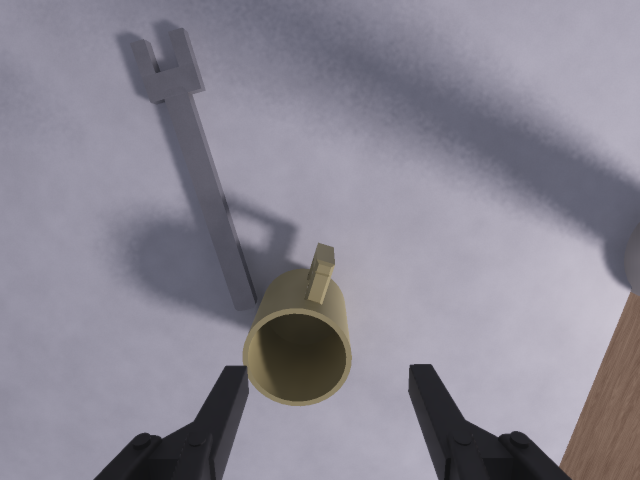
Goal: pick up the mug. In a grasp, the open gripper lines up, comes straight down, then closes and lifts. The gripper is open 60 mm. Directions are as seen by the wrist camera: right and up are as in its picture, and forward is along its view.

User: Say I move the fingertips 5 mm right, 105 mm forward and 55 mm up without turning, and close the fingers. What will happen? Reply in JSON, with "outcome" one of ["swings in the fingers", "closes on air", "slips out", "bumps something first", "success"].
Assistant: {"outcome": "closes on air"}
